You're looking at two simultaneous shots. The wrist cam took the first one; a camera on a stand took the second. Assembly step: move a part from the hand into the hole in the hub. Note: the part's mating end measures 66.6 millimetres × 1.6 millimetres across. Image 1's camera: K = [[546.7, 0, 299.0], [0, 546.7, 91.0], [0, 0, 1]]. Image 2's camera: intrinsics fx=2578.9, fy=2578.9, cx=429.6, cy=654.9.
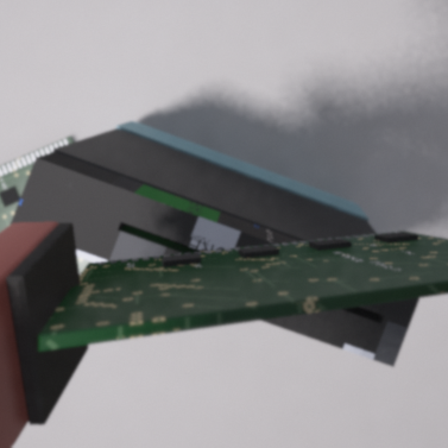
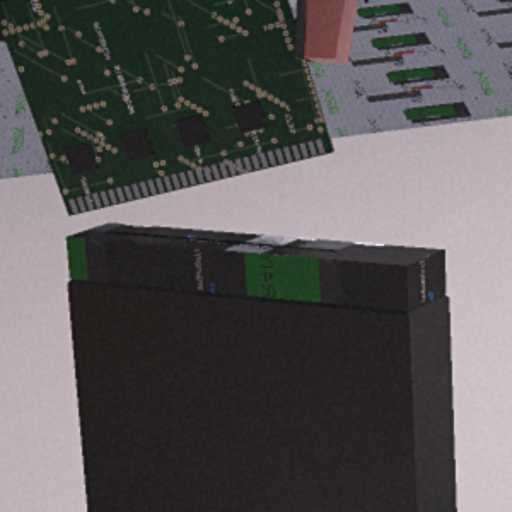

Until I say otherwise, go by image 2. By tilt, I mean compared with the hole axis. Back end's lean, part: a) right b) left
b
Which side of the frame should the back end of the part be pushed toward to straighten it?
Right
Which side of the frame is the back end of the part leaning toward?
Left
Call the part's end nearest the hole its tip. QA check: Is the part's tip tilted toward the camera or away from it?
The tip is tilted 7° away from the camera.
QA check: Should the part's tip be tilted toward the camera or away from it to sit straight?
The tip should be tilted 7° toward the camera.
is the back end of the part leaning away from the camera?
no
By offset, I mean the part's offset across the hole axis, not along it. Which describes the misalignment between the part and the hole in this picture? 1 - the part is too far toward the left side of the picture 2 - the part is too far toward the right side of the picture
1
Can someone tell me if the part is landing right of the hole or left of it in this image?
It's landing left of it.
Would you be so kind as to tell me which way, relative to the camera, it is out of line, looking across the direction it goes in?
Toward the camera
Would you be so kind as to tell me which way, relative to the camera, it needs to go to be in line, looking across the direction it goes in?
Away from the camera
